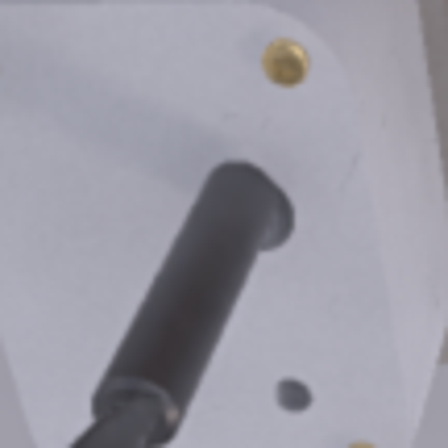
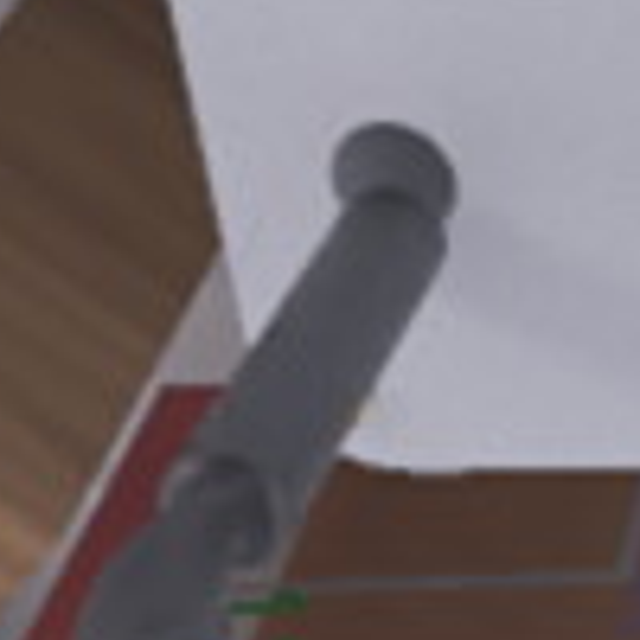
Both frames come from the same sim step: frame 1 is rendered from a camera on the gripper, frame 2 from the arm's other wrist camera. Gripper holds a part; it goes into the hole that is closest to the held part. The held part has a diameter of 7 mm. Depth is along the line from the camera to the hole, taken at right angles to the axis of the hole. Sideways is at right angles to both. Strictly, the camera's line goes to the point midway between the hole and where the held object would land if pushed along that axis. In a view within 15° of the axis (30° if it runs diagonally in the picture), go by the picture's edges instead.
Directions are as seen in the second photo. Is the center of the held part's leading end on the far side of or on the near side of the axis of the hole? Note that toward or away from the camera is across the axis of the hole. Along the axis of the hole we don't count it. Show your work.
The second photo: leading end at (394, 234), hole at (394, 181)
The first photo: leading end at (244, 191), hole at (253, 213)
Let g be the gap along the axis, d the offset away from the second photo's camera, and s the offset to the right in the second photo
s ≈ 1.7 mm
In the second photo it looks 2.8 mm out along the axis: 0.45 g + 0.89 d - 0.01 s = 2.8
In the first photo it looks -1.4 mm out along the axis: 0.5 g - 0.86 d - 0.06 s = -1.4
Solving: g = 1.5 mm, d = 2.4 mm
Answer: Far side
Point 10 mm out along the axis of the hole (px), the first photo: (229, 263)
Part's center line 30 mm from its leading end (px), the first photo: (161, 361)
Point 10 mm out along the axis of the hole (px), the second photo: (354, 245)
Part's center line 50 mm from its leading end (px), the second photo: (157, 624)
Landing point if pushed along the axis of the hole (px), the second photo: (400, 225)
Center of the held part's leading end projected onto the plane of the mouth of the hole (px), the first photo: (248, 184)
